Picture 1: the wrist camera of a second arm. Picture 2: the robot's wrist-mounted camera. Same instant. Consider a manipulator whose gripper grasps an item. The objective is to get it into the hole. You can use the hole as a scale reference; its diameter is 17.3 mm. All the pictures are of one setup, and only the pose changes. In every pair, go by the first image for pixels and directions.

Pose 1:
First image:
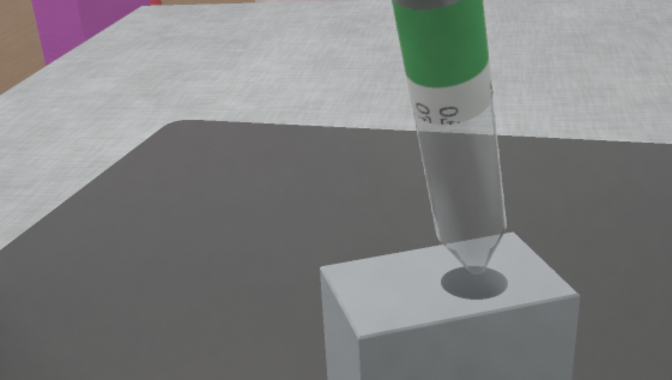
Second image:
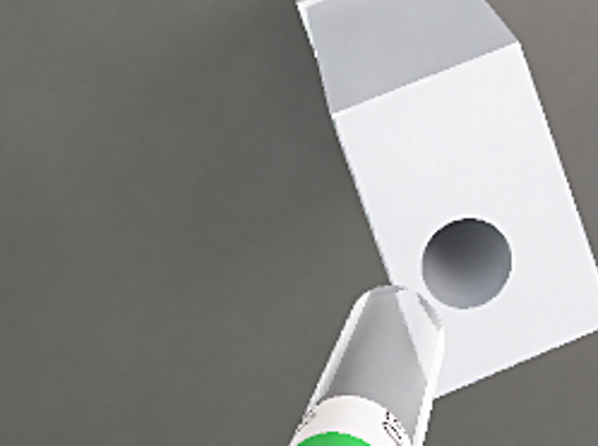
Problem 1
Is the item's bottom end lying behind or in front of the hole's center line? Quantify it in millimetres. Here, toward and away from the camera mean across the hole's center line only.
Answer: In front, 13.1 mm

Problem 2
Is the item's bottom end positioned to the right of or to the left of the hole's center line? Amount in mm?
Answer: Right, 0.6 mm

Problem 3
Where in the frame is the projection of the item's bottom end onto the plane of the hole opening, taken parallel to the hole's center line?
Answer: (475, 309)

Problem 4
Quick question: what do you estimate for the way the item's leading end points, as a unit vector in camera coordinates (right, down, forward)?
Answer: [0.24, 0.67, 0.70]

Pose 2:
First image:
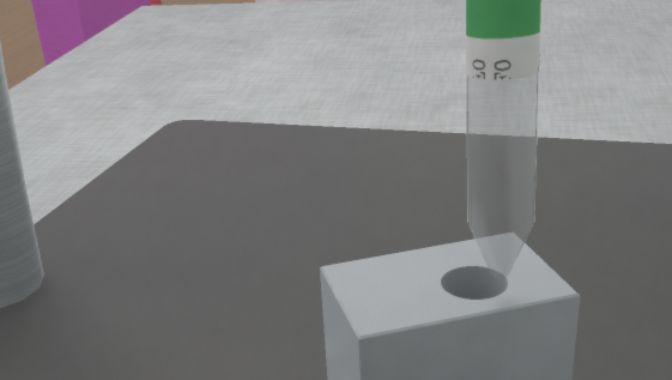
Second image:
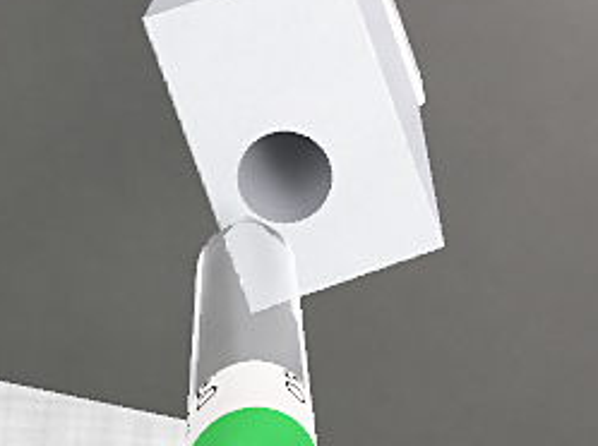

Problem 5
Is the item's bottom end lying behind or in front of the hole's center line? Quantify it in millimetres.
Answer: In front, 6.0 mm

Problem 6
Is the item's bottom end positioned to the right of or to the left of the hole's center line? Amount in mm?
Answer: Right, 6.4 mm

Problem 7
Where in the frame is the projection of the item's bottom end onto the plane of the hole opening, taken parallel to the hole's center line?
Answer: (499, 295)

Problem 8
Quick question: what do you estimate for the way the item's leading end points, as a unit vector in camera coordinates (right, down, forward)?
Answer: [0.08, 0.92, 0.39]

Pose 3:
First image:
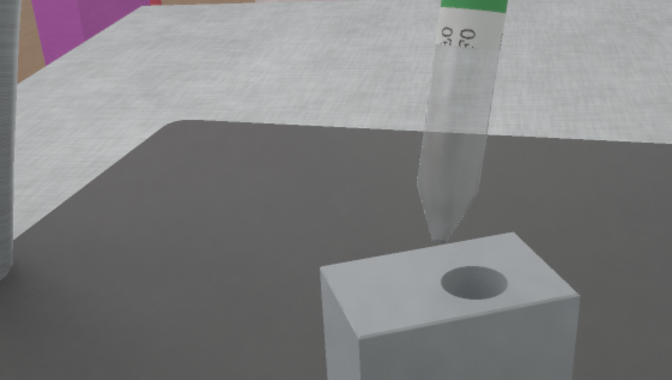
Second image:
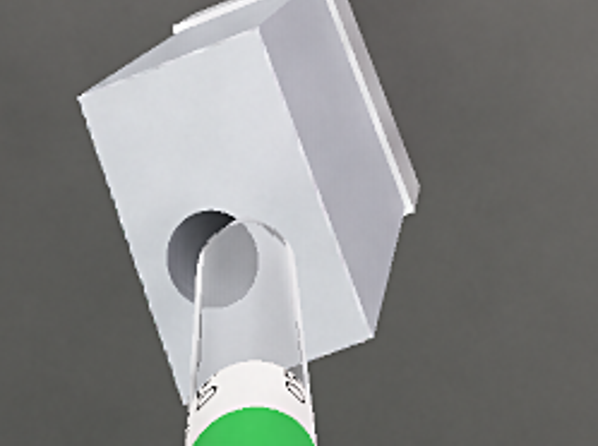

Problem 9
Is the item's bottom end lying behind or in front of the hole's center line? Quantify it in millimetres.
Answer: Behind, 7.8 mm

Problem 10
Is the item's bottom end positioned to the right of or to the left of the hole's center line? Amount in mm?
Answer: Left, 9.2 mm

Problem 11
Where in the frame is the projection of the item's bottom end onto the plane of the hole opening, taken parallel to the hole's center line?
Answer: (439, 266)

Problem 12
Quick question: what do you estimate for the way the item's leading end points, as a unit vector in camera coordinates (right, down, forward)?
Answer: [-0.10, 0.96, 0.27]
